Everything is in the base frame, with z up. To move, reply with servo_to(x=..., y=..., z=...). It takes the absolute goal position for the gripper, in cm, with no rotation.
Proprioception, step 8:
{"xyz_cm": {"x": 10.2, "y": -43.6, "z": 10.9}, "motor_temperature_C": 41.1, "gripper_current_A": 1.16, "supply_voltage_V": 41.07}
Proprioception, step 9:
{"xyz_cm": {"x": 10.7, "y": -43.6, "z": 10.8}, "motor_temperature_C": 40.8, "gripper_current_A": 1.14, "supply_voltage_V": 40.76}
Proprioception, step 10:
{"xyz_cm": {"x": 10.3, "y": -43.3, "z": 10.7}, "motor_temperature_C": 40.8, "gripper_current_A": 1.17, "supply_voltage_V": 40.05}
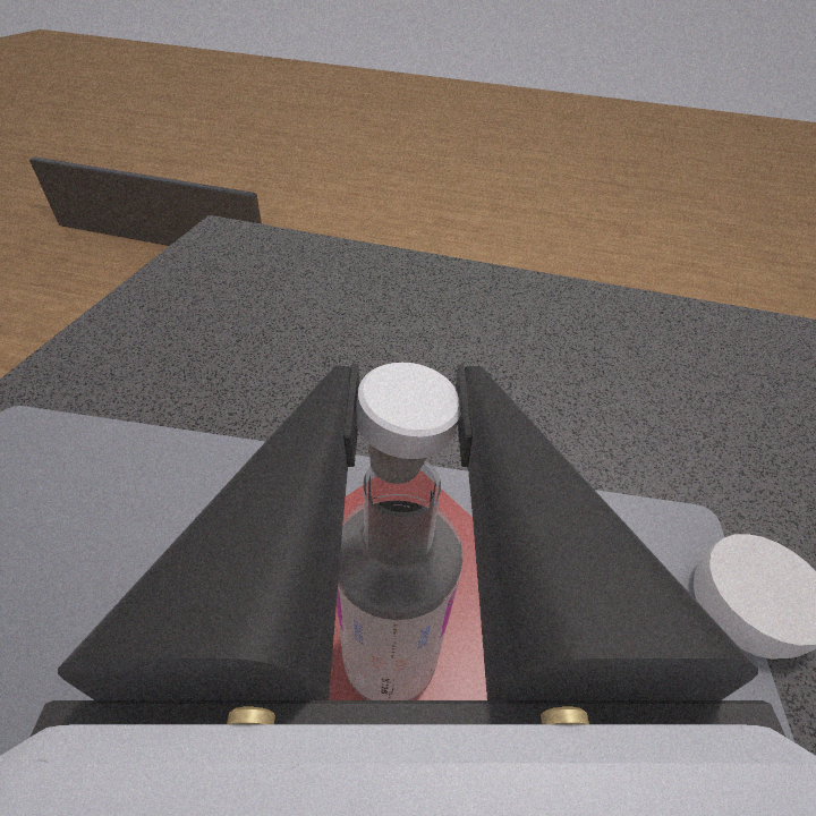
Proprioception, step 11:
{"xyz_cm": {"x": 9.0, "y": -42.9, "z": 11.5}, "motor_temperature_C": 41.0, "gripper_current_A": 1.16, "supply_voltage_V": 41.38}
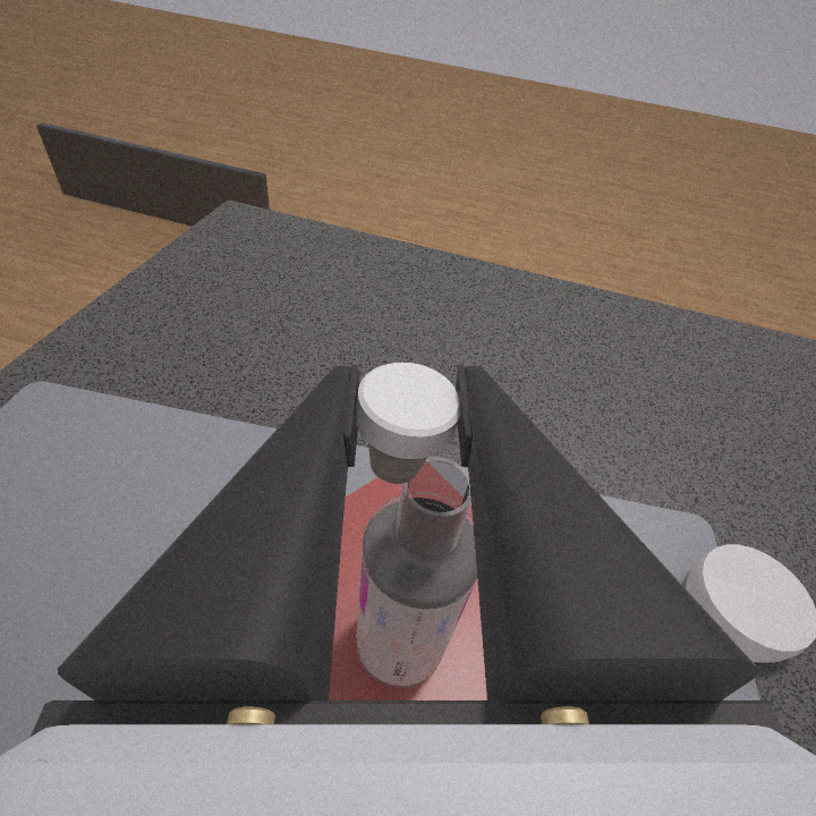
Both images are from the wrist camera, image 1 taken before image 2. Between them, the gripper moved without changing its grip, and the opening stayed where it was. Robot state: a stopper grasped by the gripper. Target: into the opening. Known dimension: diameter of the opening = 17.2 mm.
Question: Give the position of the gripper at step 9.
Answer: {"x": 10.7, "y": -43.6, "z": 10.8}
